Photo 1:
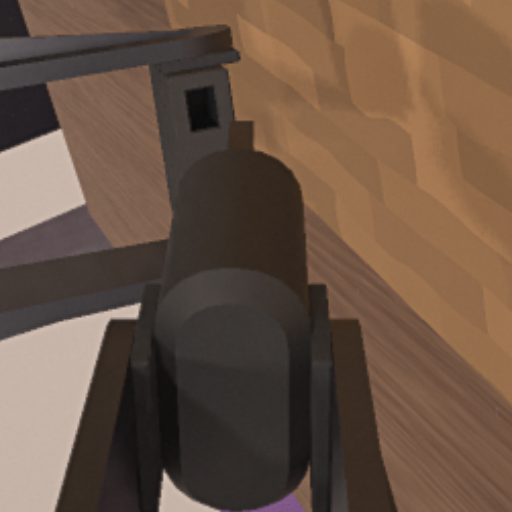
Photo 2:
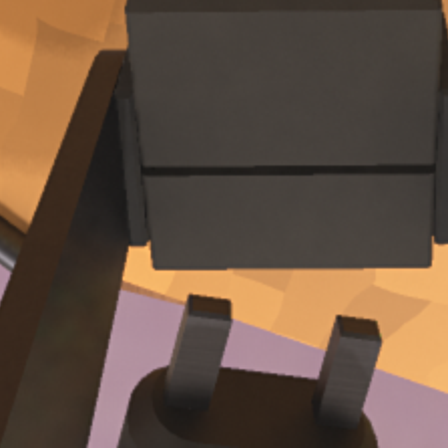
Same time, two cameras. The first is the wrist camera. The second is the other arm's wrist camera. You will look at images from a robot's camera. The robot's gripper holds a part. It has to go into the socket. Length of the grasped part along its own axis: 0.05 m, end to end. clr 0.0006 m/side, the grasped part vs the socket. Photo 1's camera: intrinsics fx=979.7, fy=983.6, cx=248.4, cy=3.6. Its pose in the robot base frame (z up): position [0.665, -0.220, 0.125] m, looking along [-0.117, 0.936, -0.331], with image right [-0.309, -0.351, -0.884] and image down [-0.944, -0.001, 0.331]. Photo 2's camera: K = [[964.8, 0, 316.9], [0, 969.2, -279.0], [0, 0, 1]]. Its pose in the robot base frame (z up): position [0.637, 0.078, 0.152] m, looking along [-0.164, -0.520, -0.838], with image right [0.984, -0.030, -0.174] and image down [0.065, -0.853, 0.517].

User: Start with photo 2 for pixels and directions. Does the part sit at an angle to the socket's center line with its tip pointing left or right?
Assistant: right

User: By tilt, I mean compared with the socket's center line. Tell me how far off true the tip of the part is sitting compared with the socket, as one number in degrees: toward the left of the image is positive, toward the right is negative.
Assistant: -16°

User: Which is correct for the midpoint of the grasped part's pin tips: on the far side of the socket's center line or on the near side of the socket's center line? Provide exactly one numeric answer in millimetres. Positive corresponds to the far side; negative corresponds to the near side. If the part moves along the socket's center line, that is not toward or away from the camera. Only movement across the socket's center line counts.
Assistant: 2

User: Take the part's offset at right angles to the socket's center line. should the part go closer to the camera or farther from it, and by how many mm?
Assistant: closer to the camera, 2 mm

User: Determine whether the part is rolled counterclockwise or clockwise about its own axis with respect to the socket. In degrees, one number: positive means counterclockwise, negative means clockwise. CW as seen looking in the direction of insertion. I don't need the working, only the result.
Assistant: -6

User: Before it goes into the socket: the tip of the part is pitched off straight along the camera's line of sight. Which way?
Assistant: Away from the lens

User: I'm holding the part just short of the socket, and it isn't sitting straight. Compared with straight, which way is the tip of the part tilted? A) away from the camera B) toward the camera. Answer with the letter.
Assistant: A

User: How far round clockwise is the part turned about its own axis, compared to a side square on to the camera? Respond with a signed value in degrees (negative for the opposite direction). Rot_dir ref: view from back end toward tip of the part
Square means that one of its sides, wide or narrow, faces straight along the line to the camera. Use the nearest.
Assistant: 17
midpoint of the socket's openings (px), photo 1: (212, 166)
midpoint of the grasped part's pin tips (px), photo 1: (243, 195)
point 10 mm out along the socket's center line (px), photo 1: (220, 178)
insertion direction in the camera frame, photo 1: [-0.19, -0.04, 0.98]
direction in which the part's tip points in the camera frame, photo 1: [0.02, -0.34, 0.94]
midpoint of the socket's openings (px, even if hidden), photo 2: (293, 232)
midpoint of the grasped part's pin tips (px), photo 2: (286, 315)
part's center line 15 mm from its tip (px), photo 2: (260, 408)
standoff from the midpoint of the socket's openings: 19 mm
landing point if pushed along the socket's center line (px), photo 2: (283, 218)
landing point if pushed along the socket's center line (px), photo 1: (224, 172)

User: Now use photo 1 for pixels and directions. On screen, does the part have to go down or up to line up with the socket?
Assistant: Up
